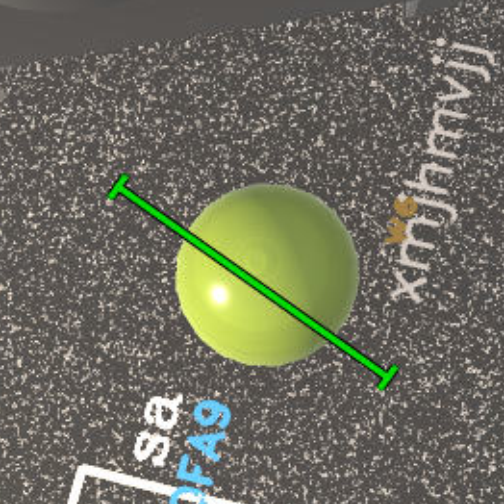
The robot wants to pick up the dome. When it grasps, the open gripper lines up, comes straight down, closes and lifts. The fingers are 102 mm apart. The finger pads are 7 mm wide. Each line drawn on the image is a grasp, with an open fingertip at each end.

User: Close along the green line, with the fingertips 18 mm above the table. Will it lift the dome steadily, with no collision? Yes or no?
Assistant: No
